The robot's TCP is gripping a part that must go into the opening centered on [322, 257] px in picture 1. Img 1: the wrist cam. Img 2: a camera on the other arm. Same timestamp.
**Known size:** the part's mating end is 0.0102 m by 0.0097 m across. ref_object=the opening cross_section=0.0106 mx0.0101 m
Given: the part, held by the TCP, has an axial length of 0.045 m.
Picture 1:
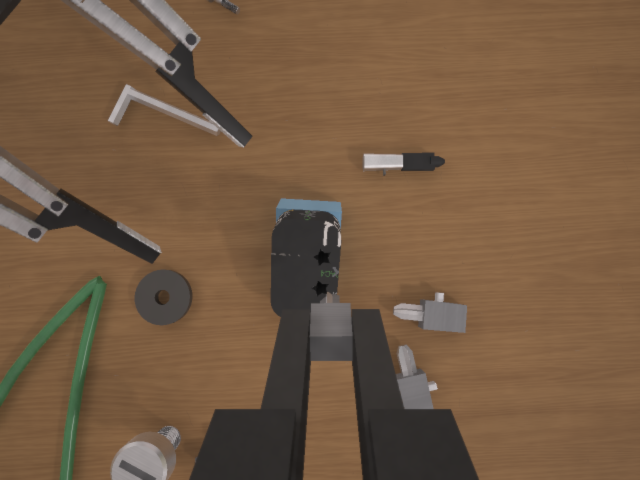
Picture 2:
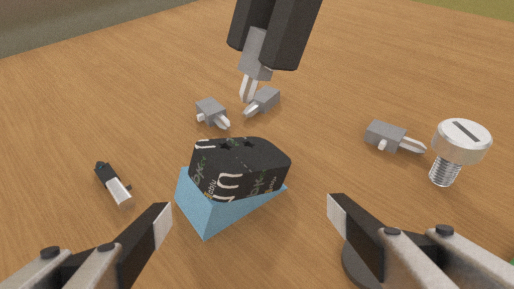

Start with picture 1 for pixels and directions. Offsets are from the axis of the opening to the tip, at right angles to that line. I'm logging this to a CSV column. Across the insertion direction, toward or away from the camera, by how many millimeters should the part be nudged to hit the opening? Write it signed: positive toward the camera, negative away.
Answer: 9.6

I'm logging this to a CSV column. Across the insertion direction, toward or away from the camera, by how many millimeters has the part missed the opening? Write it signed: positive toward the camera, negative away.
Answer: -9.6

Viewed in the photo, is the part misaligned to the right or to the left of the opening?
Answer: Right

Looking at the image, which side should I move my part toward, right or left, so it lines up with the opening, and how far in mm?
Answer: Left, 4.6 mm
